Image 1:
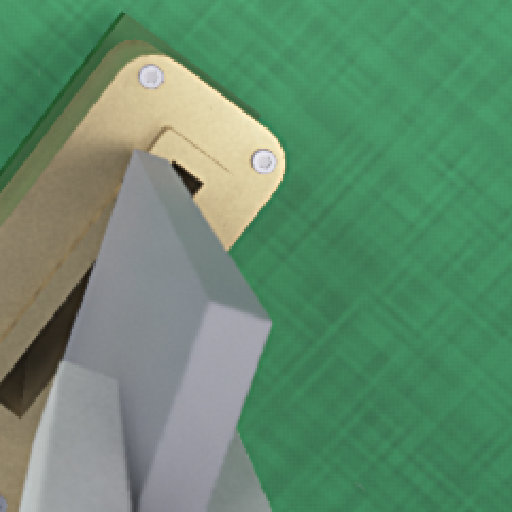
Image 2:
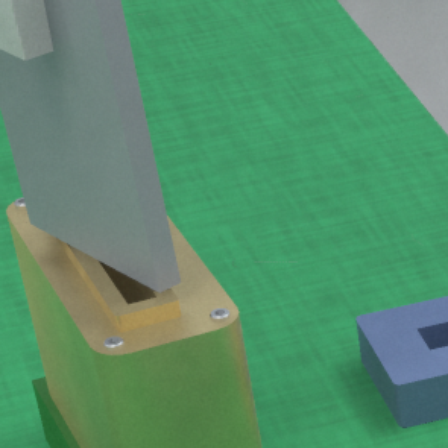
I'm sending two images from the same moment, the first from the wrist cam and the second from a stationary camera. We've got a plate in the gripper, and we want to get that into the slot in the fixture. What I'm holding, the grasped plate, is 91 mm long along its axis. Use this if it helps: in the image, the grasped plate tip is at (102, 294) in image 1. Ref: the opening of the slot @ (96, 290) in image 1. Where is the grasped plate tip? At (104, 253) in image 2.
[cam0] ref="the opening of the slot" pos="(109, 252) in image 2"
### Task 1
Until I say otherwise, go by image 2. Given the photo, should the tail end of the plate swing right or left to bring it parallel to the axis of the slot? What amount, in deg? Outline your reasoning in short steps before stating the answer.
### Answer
Tip at (104, 253)
50 mm back along its center line: (63, 79)
If it were straight, that would be at (67, 78)
The difference has a component of 4.5 px left
At about 4.07 px/mm, that's 4.5 / 4.07 = 1.1 mm
Its tail end leans asin(1.1 / 50) = 1° that way, so its tip points right
So: Right, 1 degree
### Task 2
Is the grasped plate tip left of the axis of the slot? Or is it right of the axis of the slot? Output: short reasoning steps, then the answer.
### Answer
Tip at (104, 253), slot at (109, 252)
Gap along the axis ≈ 0.4 mm
Pushed straight in, it lands at (104, 254)
Its miss has a component of 5.1 px left
Scale that way ≈ 3.85 px/mm
Offset = 5.1 / 3.85 = 1.3 mm
So: Left
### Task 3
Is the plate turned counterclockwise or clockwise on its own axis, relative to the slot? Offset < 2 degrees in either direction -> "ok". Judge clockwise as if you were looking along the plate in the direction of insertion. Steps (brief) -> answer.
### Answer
Across its tip, its midline runs from (93, 258) to (114, 248)
Matched to the slot, that would run from (91, 256) to (116, 249)
So it's rolled about 19° counterclockwise
So: Counterclockwise
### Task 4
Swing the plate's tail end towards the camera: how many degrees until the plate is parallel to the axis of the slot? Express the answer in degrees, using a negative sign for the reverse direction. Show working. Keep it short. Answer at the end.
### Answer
If it were straight, the plate would be seen about 63° from end-on
It's seen about 63° from end-on
Its tail end leans 63 - 63 = 0°
So: 0
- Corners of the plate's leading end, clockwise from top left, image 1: (134, 147), (167, 159), (71, 439), (39, 427)
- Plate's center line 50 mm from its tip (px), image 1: (121, 404)
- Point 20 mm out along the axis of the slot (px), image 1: (99, 325)
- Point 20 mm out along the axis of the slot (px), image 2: (95, 185)
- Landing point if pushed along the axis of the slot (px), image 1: (102, 293)
